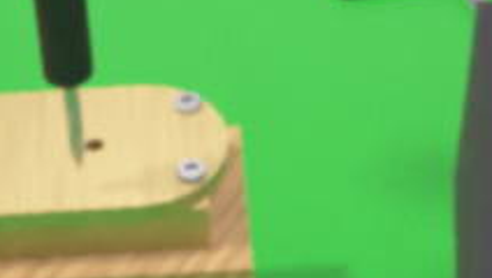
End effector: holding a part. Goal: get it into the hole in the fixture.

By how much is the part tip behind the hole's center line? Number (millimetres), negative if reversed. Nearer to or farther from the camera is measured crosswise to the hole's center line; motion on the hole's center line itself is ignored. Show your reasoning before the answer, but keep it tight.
Leading end at (79, 169), hole at (94, 145)
Gap along the axis ≈ 4.0 mm
Pushed straight in, it lands at (82, 191)
Its miss has a component of 43.9 px toward the viewer
Scale that way ≈ 4.78 px/mm
Offset = 43.9 / 4.78 = 9.2 mm
Answer: -9.2
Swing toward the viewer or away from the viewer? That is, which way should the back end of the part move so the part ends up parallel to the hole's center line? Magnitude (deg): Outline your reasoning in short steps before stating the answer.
Leading end at (79, 169)
20 mm back along its center line: (66, 55)
If it were straight, that would be at (65, 53)
The difference has a component of 2.2 px toward the viewer
At about 4.69 px/mm, that's 2.2 / 4.69 = 0.5 mm
Its back end leans asin(0.5 / 20) = 1° that way, so its leading end points away from the viewer
Answer: away, 1°
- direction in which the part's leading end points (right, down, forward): [0.06, 0.84, 0.54]
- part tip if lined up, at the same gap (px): (92, 123)
